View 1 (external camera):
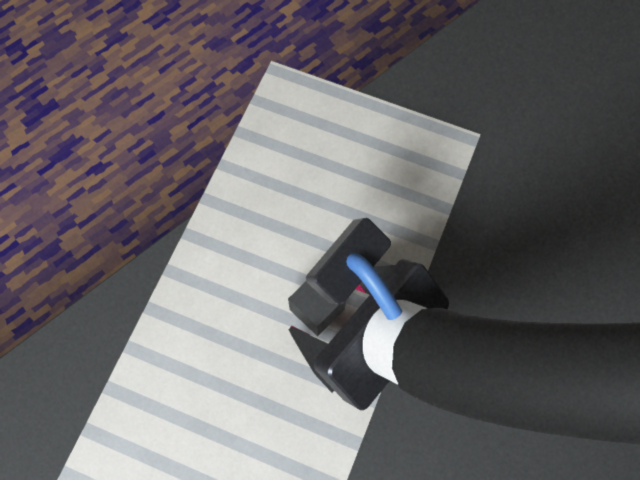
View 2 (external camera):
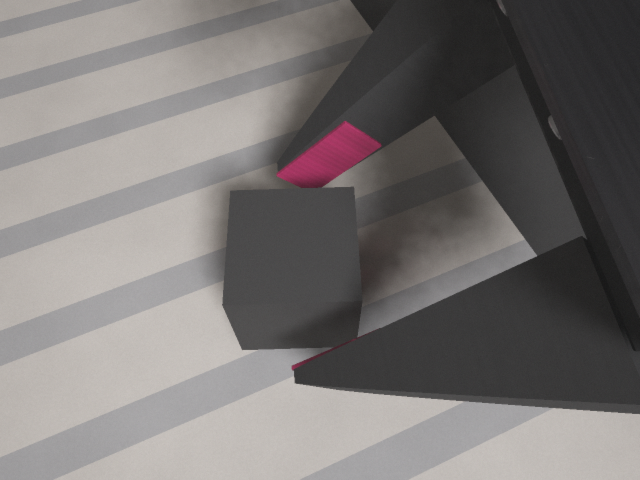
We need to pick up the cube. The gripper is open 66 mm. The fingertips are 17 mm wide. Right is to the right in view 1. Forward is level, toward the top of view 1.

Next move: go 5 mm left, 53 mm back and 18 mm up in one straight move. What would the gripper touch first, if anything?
The cube
